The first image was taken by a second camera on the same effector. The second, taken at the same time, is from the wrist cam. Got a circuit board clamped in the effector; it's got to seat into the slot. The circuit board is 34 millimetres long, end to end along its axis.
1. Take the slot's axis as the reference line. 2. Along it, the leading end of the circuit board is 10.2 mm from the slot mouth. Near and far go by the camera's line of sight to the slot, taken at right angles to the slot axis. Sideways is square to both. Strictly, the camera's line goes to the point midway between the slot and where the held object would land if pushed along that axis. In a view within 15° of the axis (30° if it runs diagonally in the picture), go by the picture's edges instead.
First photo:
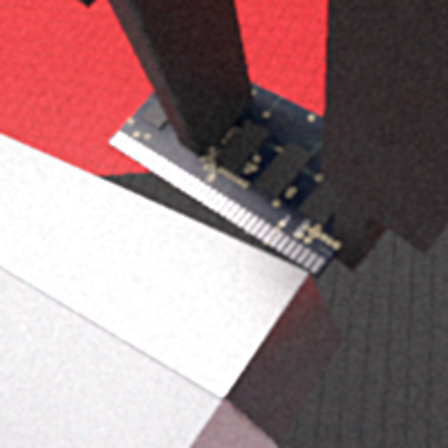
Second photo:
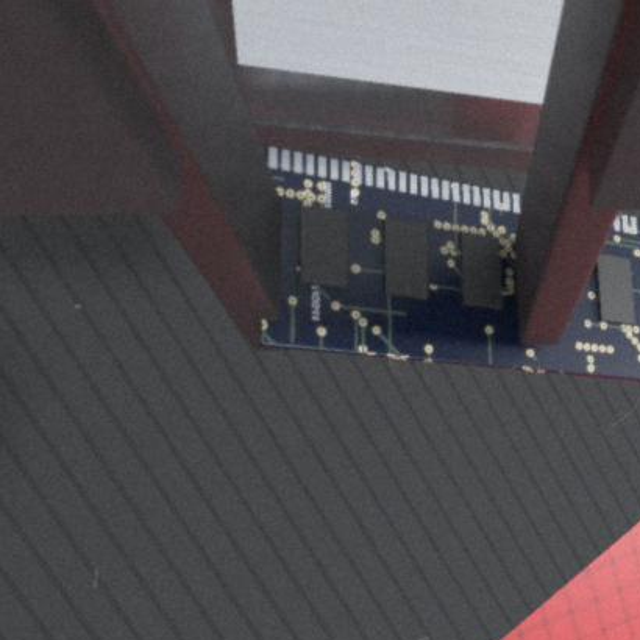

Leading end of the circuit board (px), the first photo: [201, 203]
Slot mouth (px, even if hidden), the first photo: [182, 246]
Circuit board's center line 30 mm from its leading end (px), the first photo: [280, 111]
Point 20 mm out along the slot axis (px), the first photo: [231, 184]
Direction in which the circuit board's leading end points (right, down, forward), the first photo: [-0.59, 0.78, -0.21]
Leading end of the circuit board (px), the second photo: [470, 186]
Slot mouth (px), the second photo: [456, 140]
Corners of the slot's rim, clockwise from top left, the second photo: [261, 117], [617, 154], [610, 159], [258, 123]
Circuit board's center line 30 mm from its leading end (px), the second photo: [476, 345]
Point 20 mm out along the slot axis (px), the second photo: [467, 246]
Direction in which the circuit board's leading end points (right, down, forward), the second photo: [-0.04, -0.98, 0.21]
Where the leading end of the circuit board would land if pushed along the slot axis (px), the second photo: [465, 131]
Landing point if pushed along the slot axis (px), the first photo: [174, 236]
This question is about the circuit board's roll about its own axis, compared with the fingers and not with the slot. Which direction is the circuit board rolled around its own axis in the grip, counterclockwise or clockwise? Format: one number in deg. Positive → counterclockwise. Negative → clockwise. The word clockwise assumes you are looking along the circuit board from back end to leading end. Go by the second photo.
-22
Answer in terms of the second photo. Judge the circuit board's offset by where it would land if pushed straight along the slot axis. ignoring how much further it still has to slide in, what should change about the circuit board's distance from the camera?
make it farther
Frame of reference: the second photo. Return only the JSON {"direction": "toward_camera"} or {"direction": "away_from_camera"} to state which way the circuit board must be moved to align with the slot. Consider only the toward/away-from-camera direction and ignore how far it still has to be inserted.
{"direction": "away_from_camera"}
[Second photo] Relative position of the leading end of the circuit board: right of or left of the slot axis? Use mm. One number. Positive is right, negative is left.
2
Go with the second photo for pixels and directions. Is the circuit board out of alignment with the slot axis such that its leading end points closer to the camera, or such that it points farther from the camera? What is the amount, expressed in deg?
Farther, 9 deg
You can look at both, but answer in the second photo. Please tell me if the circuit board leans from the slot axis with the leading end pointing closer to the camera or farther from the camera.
Farther
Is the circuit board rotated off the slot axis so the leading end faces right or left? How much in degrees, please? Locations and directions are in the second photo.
Right, 4 deg
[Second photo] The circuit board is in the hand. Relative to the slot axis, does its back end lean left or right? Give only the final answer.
Left
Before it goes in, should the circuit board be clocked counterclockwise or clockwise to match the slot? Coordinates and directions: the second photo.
clockwise
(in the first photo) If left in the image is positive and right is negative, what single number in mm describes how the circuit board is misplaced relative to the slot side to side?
+3 mm
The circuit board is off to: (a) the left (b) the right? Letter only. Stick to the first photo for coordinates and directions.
a
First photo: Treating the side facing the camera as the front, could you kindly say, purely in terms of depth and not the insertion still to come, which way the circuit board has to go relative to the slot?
Toward the back
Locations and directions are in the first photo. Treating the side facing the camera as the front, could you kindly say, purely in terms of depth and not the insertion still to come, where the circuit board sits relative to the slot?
In front of it
